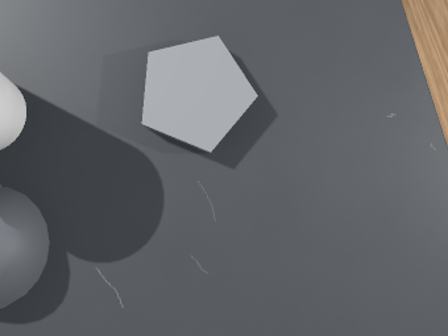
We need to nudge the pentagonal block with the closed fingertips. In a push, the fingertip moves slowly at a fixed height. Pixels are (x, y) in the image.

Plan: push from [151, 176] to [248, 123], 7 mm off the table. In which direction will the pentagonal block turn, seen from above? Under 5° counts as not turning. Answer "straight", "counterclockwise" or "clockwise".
counterclockwise
